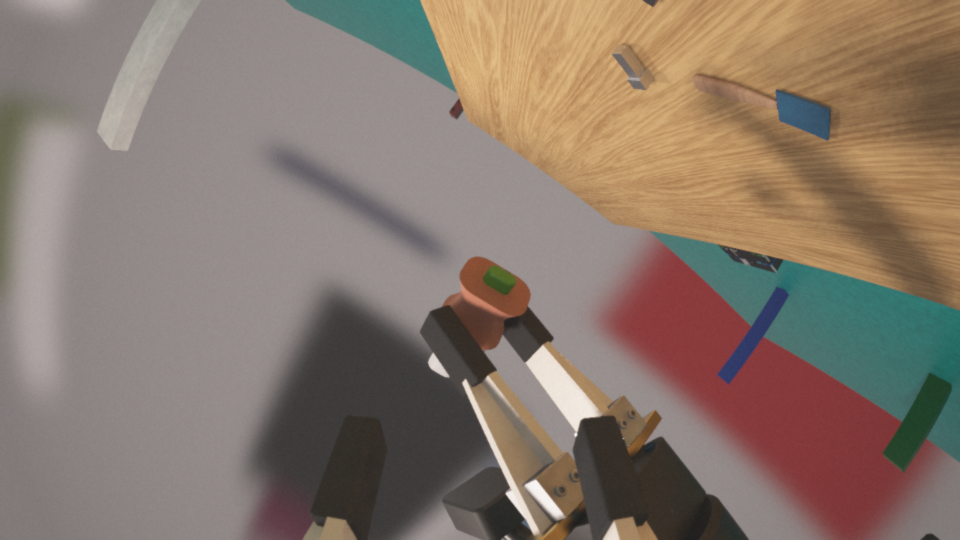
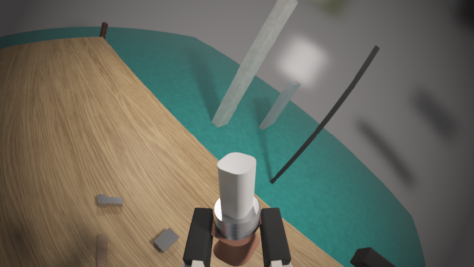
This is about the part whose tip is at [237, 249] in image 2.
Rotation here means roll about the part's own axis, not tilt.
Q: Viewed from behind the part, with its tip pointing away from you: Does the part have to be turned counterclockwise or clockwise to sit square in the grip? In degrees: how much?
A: counterclockwise, 31 degrees

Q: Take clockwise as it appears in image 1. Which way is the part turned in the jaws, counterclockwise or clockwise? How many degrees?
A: counterclockwise, 31 degrees

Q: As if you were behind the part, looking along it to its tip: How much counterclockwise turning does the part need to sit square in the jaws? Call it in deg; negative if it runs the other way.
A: 31
